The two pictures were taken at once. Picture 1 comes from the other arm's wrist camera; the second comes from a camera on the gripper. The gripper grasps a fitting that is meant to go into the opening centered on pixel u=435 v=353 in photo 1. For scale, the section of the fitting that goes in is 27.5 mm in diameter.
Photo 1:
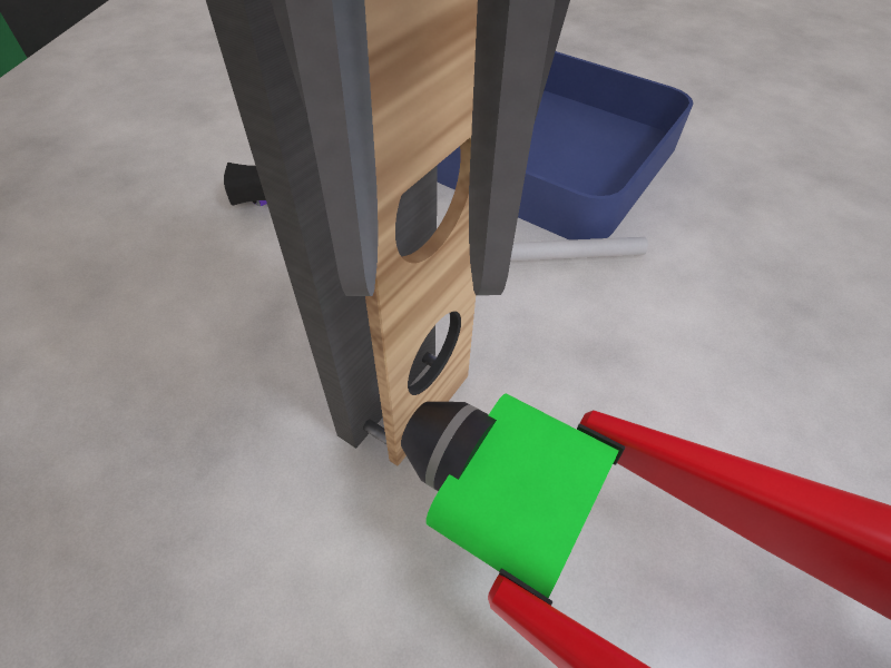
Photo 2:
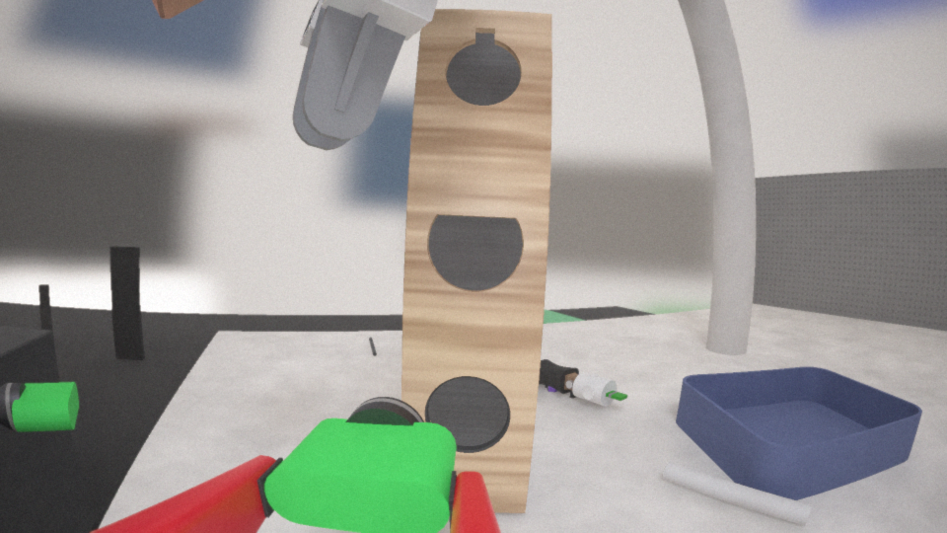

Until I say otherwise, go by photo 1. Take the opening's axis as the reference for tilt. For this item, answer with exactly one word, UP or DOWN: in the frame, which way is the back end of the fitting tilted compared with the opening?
UP
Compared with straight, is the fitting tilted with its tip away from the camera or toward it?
It's tilted with its tip away from the camera.
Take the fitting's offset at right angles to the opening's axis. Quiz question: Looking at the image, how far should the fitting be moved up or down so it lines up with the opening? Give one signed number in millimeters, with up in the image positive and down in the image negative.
+23.6 mm
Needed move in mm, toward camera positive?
-12.1 mm
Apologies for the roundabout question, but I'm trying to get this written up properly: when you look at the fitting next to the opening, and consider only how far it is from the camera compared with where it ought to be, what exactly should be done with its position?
Move it farther from the camera
